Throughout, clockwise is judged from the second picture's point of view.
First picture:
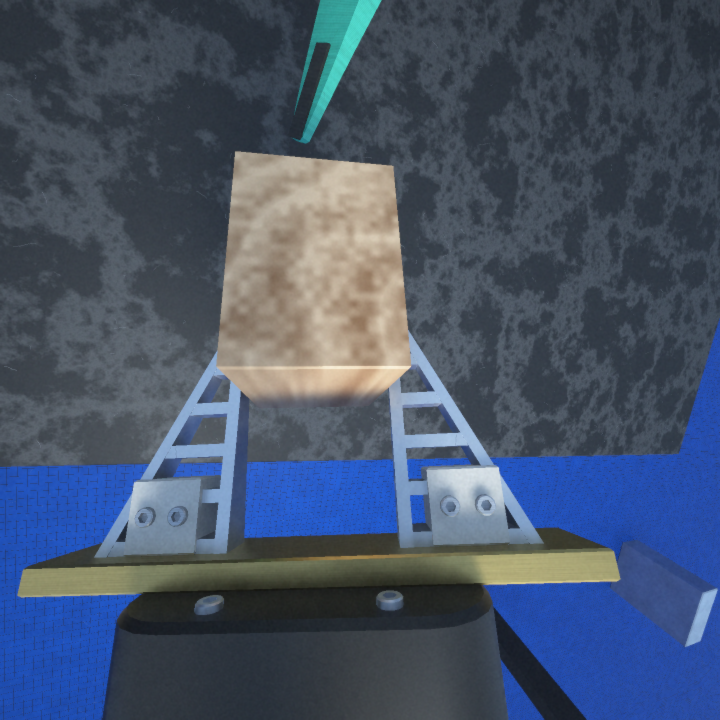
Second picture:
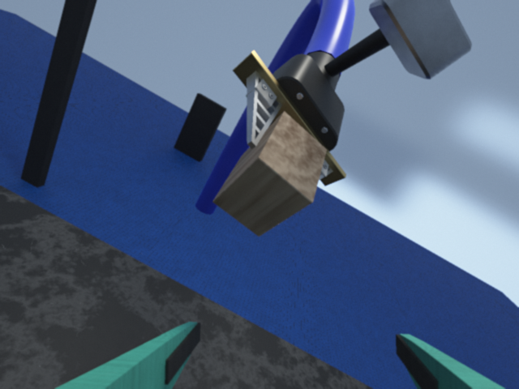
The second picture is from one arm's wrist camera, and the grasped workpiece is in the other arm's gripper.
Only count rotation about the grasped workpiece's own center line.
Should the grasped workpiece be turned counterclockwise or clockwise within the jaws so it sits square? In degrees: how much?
Clockwise, 11°
